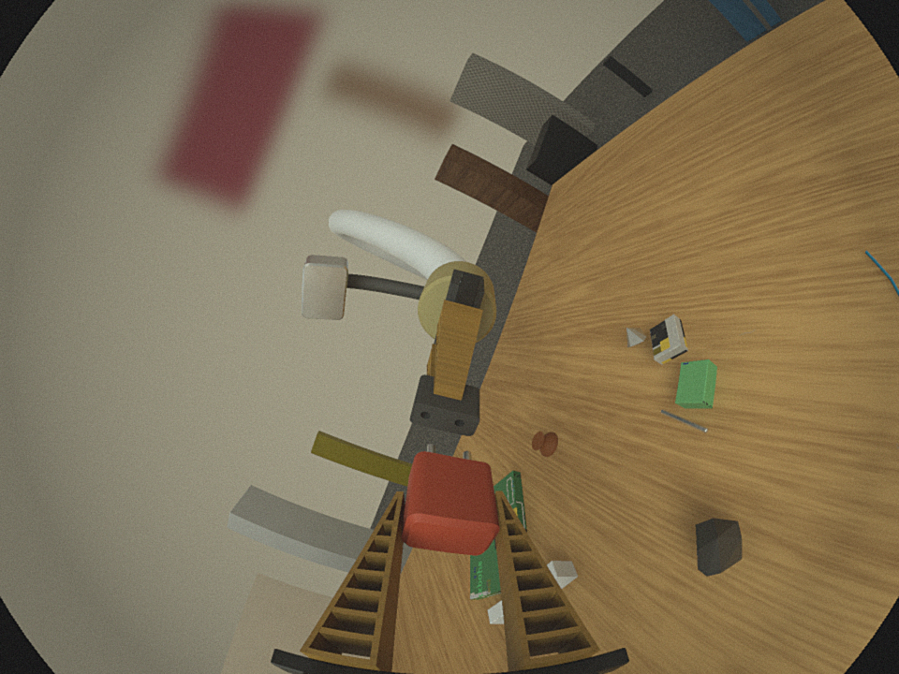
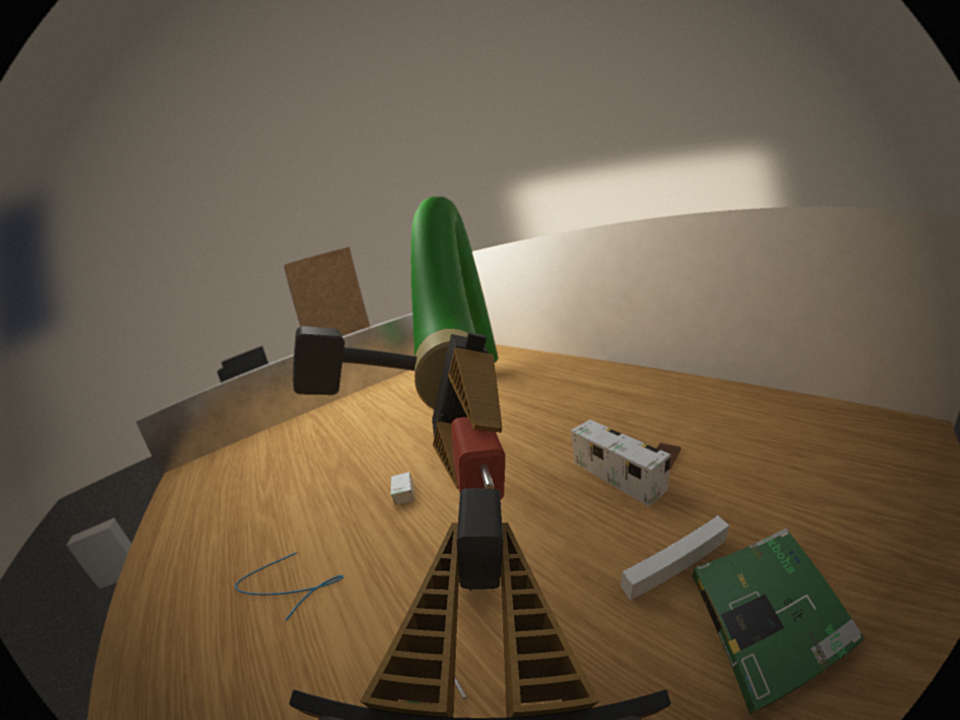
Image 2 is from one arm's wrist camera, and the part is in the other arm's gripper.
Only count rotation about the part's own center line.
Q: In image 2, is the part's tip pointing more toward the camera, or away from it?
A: toward
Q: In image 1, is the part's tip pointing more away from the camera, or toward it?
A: away
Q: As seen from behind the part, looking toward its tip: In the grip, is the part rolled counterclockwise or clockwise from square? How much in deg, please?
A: clockwise, 15°
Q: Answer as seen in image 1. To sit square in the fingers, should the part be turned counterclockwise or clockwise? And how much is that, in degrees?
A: counterclockwise, 15°
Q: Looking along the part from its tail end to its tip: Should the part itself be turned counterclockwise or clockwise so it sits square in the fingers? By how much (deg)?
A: counterclockwise, 15°
